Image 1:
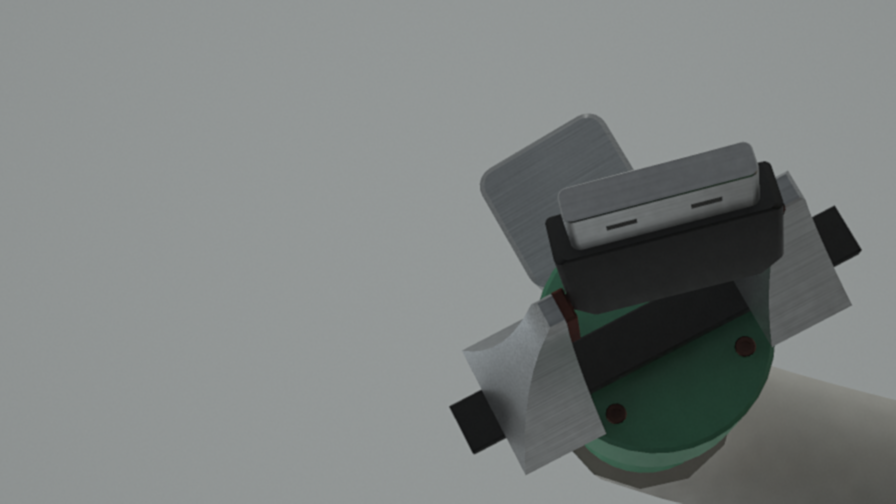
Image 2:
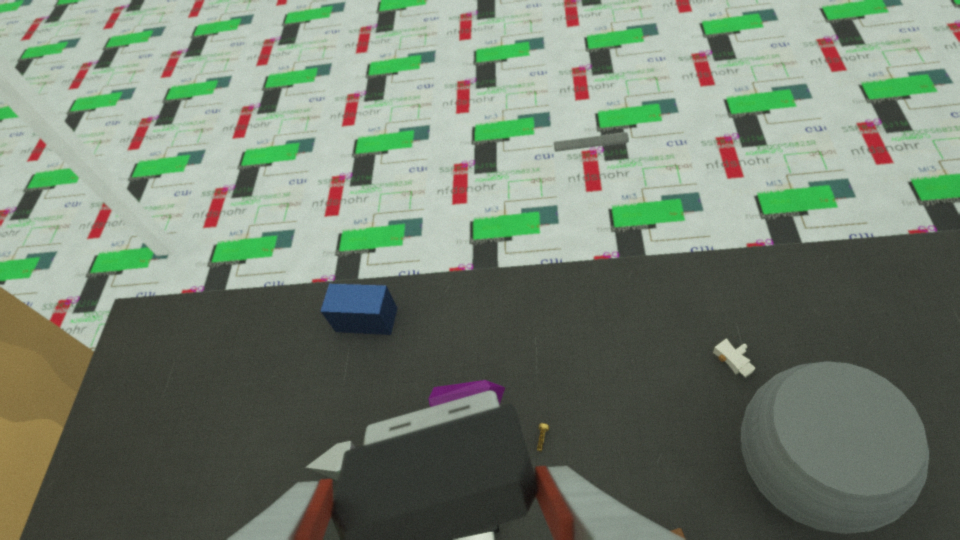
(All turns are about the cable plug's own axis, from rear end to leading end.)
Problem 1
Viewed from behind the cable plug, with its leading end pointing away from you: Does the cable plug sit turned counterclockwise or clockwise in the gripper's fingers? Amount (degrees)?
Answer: 15° counterclockwise
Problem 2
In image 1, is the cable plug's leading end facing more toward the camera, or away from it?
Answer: Toward
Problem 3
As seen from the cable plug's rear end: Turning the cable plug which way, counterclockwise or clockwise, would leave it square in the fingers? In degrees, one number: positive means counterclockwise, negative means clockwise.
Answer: -15
